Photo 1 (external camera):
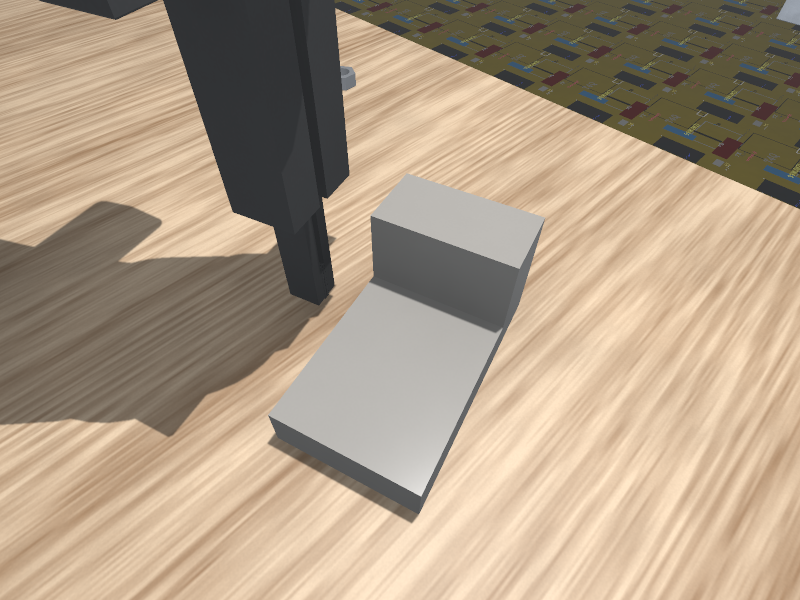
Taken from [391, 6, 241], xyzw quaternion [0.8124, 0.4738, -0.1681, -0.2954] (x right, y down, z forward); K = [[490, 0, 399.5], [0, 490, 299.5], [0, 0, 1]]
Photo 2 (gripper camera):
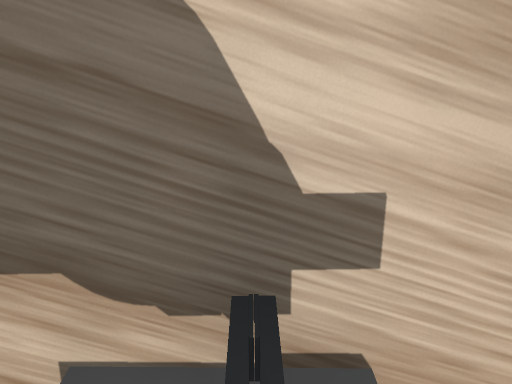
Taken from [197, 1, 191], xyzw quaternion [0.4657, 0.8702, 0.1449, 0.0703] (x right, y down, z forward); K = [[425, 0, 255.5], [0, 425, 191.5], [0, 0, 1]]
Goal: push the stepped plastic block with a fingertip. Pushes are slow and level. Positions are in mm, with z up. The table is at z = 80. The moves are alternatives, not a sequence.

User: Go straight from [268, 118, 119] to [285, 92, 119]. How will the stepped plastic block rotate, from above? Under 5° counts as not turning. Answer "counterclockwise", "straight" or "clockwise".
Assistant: straight

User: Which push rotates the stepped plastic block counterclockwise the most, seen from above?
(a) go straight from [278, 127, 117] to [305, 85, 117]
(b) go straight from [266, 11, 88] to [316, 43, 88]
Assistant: (b)

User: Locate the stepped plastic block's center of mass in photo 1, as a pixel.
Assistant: [426, 316]

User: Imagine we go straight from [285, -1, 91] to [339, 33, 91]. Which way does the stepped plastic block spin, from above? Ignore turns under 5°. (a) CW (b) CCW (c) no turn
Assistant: b

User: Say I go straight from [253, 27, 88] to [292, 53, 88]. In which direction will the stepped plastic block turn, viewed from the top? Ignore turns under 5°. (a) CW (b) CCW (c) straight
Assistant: b

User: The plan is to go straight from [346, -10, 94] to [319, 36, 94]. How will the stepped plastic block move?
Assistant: It slides along with almost no turn.

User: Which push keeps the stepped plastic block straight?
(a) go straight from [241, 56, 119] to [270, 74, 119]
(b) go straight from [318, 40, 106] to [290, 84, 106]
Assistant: (b)
